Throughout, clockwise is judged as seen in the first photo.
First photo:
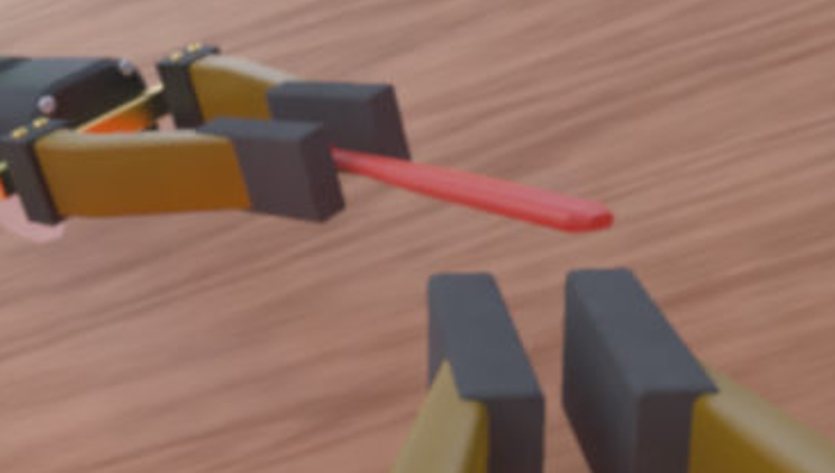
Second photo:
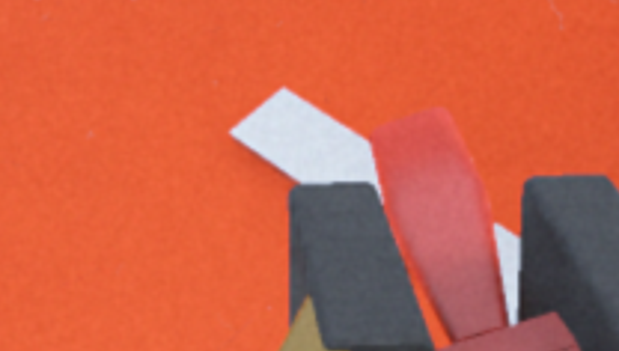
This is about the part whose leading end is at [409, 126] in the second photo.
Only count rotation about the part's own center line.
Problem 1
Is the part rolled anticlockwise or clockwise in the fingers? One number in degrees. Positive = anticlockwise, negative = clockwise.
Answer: -19
